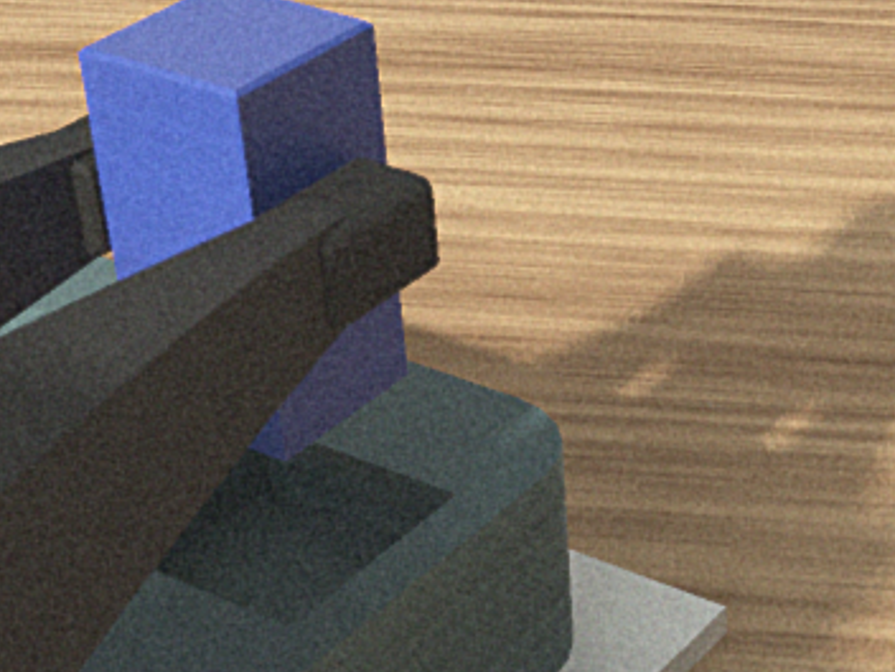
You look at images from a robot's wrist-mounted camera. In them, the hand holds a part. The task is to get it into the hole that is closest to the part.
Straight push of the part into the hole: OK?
Yes. It's lined up and straight, so guide it straight in.

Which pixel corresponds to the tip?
(275, 394)

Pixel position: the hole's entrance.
(275, 518)

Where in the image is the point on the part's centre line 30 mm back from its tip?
(237, 113)

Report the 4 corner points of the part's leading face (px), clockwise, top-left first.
(147, 410), (267, 332), (401, 379), (285, 461)

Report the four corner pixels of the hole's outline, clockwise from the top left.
(88, 543), (262, 423), (457, 494), (289, 626)

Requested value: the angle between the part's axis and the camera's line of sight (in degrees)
59°

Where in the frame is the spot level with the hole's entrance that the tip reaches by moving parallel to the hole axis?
(292, 513)

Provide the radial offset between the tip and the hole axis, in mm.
1.8 mm
